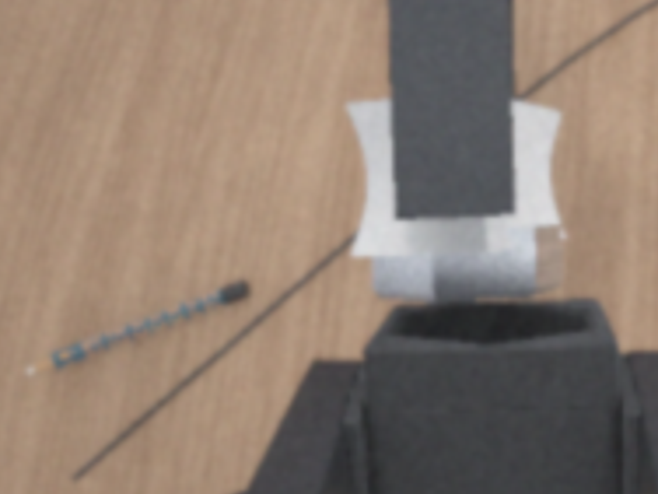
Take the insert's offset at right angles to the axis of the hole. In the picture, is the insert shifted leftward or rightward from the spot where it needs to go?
It's shifted leftward.

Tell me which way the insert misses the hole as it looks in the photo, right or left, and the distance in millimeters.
Left, 3.4 millimeters

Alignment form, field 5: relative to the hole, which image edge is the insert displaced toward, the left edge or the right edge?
Left edge

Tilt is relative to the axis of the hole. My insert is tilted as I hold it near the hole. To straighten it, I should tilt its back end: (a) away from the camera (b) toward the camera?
b

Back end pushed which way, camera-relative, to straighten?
Toward the camera.

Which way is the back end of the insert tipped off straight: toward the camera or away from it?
The back end is tipped away from the camera.
